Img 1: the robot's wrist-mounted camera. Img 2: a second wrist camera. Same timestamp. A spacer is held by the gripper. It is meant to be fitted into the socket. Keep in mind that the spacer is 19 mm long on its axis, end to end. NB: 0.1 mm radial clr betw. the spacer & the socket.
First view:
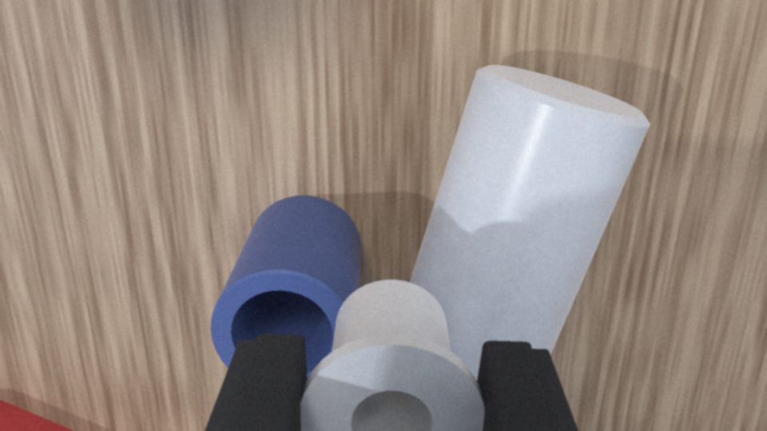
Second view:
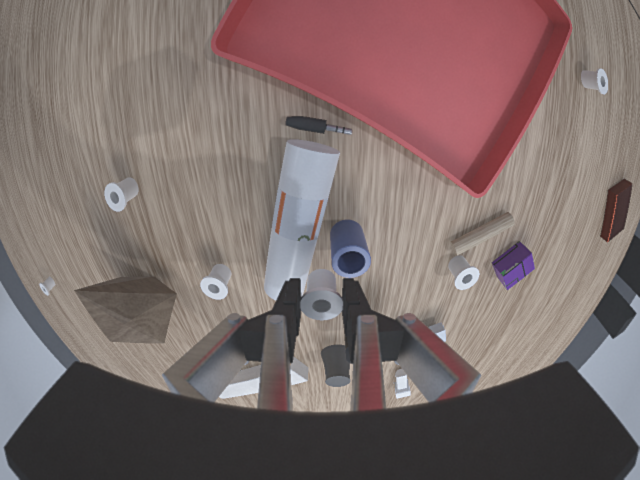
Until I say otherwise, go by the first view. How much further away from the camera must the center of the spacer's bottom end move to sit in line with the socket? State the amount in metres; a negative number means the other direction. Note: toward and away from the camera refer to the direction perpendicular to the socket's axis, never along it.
0.0078

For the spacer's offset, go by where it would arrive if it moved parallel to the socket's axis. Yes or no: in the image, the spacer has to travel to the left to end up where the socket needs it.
Yes
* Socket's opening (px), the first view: [282, 335]
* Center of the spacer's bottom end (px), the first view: [391, 328]
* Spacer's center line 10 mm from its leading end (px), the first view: [391, 374]
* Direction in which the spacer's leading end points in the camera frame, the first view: [0.02, -0.38, 0.92]
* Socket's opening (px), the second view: [351, 262]
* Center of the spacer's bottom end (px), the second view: [321, 280]
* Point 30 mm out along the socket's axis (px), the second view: [358, 303]
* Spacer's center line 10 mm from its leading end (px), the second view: [321, 293]
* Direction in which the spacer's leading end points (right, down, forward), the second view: [0.00, -0.50, 0.87]
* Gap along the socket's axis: 0.0069 m
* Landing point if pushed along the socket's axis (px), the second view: [321, 271]
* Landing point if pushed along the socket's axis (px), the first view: [390, 302]

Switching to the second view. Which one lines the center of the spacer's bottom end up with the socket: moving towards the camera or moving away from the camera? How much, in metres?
0.0045 m towards

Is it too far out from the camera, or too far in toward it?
Too far out from the camera, 4.5 mm.
